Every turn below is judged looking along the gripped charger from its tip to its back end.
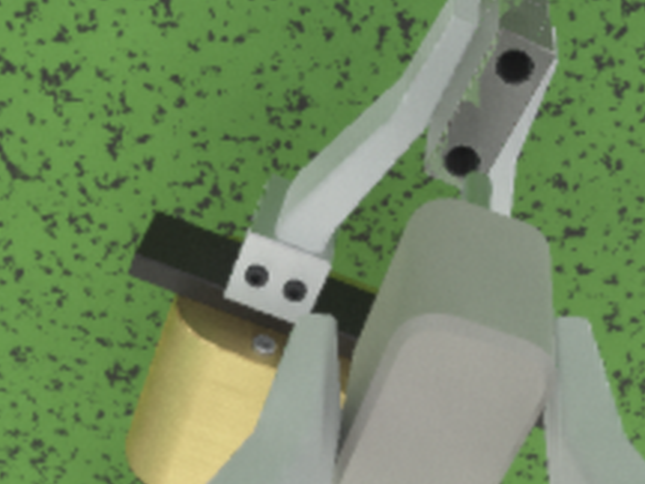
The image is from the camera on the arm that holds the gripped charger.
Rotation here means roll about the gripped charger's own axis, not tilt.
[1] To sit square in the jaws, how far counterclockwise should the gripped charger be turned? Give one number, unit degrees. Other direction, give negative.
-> -21
